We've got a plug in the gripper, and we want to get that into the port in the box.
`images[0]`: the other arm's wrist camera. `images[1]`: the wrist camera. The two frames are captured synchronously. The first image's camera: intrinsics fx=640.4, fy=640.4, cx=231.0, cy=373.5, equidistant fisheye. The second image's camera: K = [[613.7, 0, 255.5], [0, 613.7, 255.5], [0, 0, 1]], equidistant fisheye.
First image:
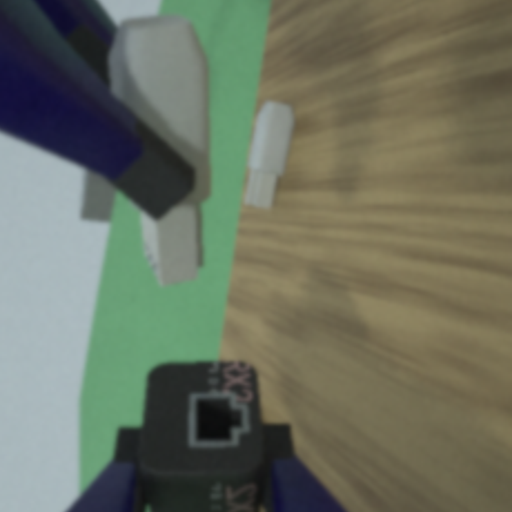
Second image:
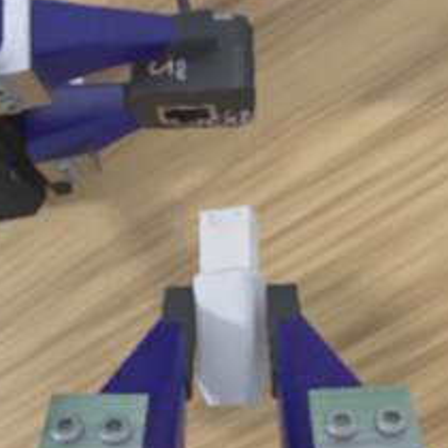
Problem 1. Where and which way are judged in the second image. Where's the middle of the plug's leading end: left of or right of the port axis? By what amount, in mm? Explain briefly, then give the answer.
Tip at (228, 212), port at (186, 114)
Gap along the axis ≈ 28.4 mm
Pushed straight in, it lands at (226, 101)
Its miss has a component of 39.9 px right
Scale that way ≈ 3.98 px/mm
Offset = 39.9 / 3.98 = 10.0 mm
=> 10.0 mm right

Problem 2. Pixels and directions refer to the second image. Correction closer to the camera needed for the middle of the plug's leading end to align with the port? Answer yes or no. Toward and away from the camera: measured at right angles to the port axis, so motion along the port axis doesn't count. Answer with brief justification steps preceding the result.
The second image: tip at (228, 212), port at (186, 114)
The first image: tip at (170, 266), port at (213, 418)
Let g be the gap along the axis, d the offset away from the second image's camera, and s the offset to the right in the second image
s ≈ 10.0 mm
In the second image it looks 22.5 mm out along the axis: 0.91 g + 0.41 d - 0.01 s = 22.5
In the first image it looks -6.7 mm across the axis (right is positive): 1.0 d + 0.08 s = -6.7
Solving: g = 28.2 mm, d = -7.5 mm
=> No

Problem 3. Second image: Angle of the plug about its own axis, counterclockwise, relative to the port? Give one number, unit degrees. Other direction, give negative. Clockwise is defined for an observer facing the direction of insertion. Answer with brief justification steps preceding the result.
Across its tip, its midline runs from (205, 214) to (252, 209)
Matched to the port, that would run from (203, 212) to (253, 211)
So it's rolled about 19° counterclockwise
=> 19
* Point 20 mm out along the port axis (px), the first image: (210, 338)
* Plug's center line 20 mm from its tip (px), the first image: (163, 164)
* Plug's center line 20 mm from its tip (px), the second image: (230, 297)
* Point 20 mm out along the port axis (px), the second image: (186, 188)
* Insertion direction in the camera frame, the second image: [-0.03, -0.98, 0.19]
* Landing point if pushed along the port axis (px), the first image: (179, 383)
